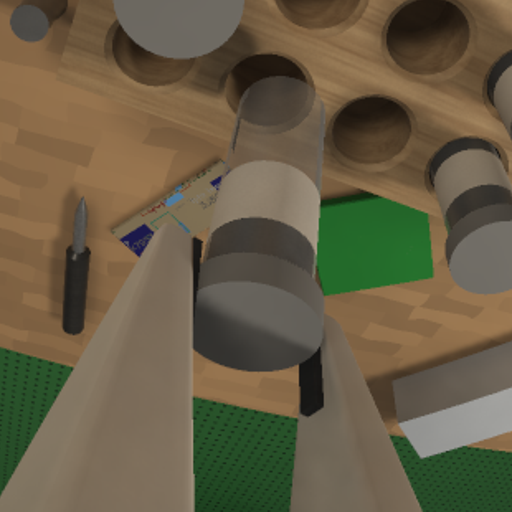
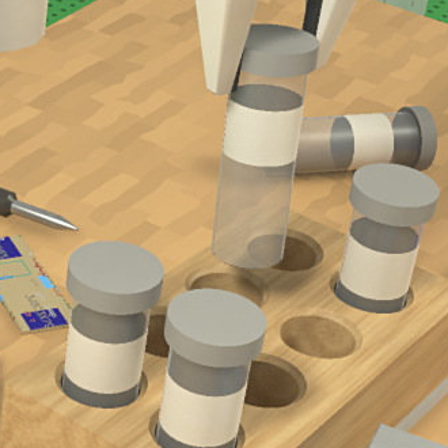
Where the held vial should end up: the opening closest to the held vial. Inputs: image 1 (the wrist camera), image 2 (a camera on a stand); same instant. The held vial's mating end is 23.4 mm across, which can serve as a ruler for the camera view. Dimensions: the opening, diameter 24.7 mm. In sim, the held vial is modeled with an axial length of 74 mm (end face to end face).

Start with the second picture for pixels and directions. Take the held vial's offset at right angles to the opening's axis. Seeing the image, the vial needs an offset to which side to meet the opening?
The left
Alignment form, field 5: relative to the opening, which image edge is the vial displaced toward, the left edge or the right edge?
Right edge
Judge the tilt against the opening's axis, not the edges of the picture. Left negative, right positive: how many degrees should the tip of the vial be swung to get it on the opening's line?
-2.9°
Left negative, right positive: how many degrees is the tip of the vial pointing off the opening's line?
2.9°
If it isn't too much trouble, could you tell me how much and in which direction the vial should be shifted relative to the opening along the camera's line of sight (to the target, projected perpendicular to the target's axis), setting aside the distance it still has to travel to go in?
5 mm away from the camera
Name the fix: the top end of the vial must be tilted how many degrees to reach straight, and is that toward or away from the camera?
5.7 degrees toward the camera
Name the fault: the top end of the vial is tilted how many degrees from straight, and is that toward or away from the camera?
5.7 degrees away from the camera
